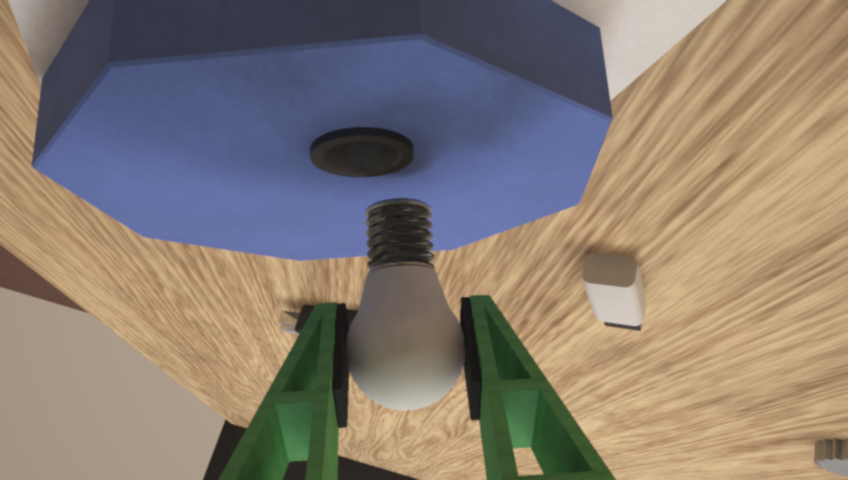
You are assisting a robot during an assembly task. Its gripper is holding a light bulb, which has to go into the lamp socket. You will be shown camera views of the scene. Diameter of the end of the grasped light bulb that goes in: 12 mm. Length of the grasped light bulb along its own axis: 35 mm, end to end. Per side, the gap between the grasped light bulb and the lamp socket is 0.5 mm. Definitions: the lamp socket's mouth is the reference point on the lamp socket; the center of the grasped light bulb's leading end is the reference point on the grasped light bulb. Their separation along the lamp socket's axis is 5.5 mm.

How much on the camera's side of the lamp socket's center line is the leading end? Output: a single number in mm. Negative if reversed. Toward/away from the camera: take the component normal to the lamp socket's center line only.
-10.0
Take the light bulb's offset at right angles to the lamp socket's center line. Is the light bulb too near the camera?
No
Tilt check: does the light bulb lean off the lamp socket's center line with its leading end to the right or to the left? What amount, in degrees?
Left, 1°
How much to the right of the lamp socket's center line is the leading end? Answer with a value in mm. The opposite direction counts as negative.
5.8
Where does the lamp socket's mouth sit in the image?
(362, 158)
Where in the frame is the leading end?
(398, 208)
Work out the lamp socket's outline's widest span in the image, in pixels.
79 px
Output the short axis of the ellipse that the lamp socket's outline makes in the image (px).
32 px
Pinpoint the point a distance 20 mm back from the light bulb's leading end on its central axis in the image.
(404, 320)
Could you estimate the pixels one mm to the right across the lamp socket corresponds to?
6.1
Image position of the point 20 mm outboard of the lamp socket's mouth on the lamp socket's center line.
(365, 275)
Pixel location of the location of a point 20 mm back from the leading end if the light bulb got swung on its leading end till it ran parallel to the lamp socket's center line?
(402, 320)
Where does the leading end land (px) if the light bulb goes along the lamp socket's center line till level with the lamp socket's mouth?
(396, 179)
